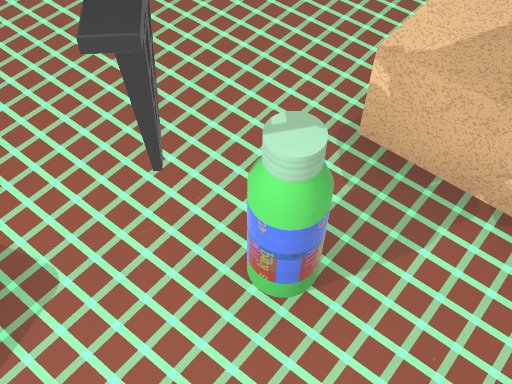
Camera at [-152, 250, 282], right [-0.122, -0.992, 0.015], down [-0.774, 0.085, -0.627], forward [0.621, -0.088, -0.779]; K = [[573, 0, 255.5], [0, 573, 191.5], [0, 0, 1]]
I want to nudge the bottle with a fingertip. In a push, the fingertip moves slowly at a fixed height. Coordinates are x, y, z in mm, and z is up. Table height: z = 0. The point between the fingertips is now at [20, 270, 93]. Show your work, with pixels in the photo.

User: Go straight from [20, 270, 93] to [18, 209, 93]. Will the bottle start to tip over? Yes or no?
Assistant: Center of mass: [287, 216]
Path: [158, 163] to [296, 156]
The push is 93 mm up, and the edge of the base is 20 mm past the center of mass.
Tipping takes table friction over about 0.2, and most tables have more.
Answer: Yes
